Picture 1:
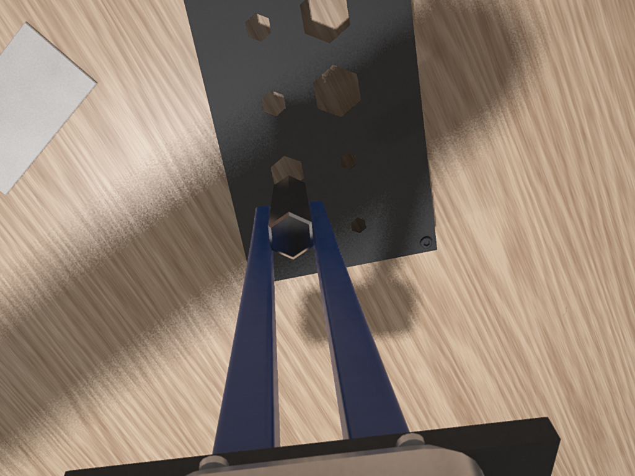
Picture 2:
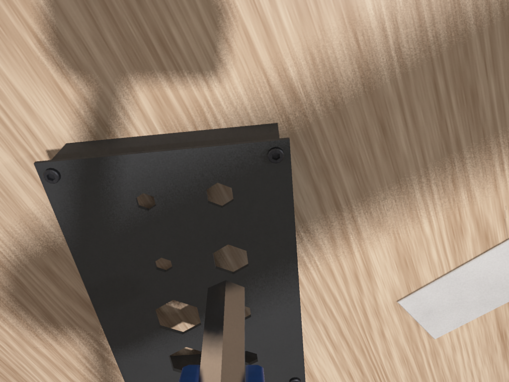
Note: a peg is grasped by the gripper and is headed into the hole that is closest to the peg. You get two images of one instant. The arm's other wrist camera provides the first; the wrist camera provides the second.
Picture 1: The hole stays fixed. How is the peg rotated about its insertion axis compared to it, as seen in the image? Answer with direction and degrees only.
clockwise 6 degrees
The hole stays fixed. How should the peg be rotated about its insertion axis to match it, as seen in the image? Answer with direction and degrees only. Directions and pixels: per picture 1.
counterclockwise 6 degrees
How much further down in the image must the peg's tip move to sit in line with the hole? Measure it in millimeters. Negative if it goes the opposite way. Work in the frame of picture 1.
-3.4
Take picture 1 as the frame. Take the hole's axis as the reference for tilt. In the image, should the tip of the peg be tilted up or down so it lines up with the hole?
up
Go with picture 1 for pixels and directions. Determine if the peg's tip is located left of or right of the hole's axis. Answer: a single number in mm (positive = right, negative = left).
+0.5
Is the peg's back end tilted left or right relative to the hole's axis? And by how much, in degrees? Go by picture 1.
left, 1°
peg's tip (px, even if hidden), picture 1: (290, 192)
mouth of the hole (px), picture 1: (287, 173)
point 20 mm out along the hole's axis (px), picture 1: (288, 183)
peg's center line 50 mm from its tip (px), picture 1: (290, 222)
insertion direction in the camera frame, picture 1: [-0.08, -0.33, 0.94]
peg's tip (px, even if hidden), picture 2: (226, 293)
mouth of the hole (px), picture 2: (230, 259)
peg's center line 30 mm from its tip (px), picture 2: (223, 364)
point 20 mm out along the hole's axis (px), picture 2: (228, 293)
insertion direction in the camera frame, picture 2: [0.00, -0.52, 0.86]
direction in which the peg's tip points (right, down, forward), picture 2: [-0.02, -0.56, 0.83]
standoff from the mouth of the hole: 23.6 mm
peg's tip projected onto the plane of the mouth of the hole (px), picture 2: (229, 253)
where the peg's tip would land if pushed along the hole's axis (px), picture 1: (288, 180)
